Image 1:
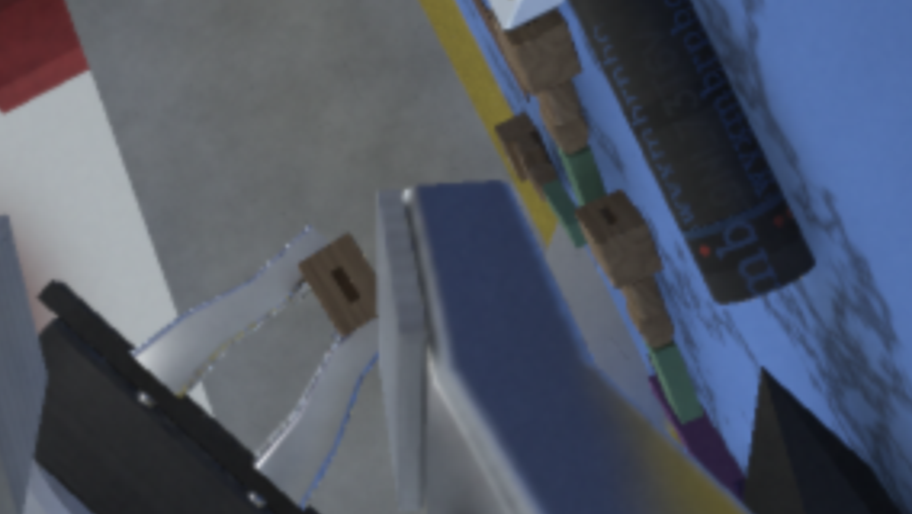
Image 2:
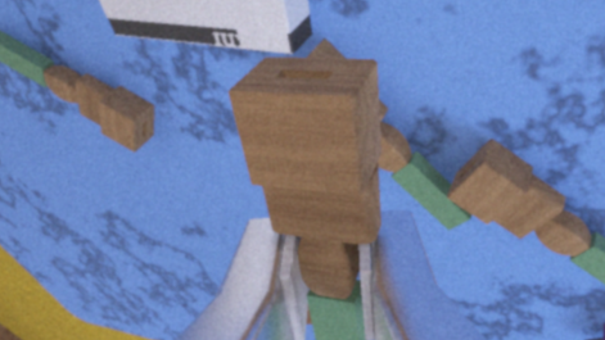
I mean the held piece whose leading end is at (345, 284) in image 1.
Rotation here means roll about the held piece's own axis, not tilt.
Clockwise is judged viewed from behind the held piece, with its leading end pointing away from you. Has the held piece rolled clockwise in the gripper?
no
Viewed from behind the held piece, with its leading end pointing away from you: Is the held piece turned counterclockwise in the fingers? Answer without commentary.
yes
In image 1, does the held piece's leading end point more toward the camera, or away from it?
toward
